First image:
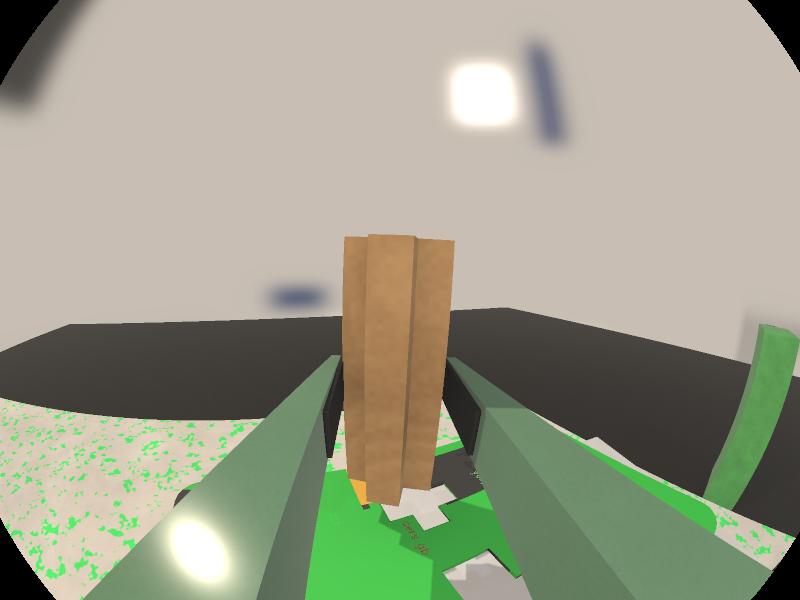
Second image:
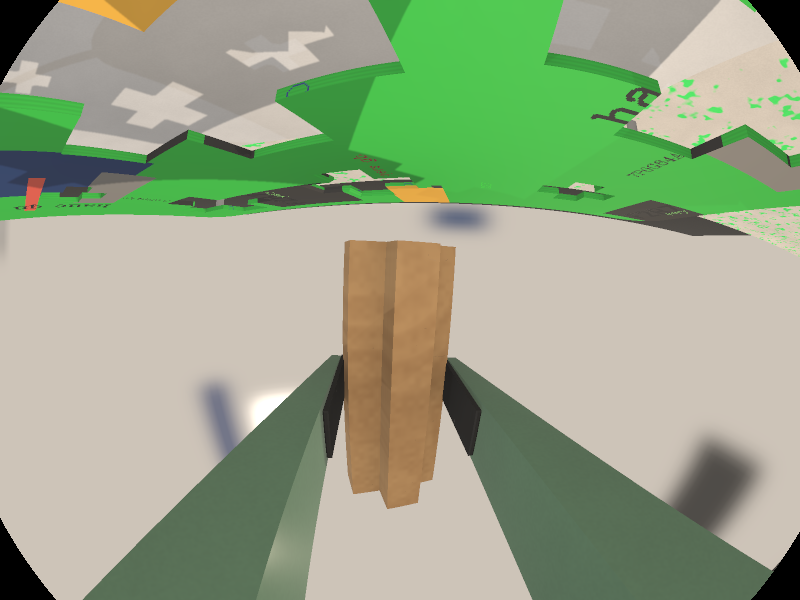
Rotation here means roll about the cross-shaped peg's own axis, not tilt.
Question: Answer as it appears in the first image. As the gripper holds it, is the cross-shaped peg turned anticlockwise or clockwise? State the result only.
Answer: clockwise

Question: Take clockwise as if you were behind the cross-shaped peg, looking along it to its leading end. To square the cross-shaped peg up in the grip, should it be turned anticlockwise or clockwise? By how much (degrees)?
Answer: anticlockwise, 14°
